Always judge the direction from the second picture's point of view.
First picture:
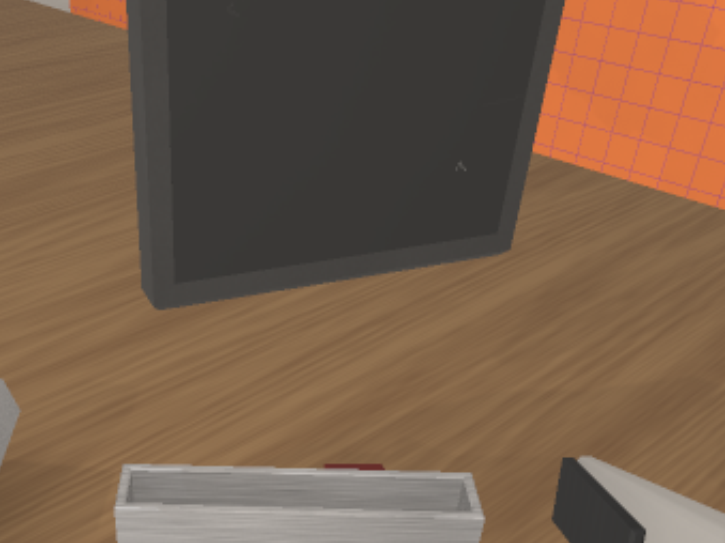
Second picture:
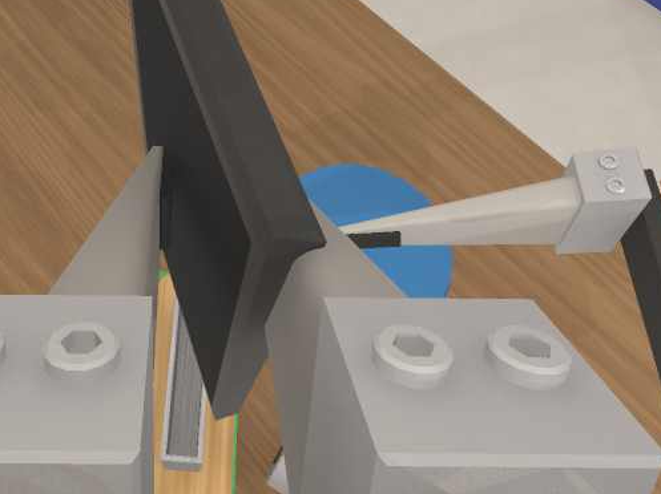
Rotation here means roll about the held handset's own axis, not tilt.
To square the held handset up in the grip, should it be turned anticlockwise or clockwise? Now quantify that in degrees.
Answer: 17 degrees clockwise

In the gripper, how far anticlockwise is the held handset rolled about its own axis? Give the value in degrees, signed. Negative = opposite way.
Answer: +17
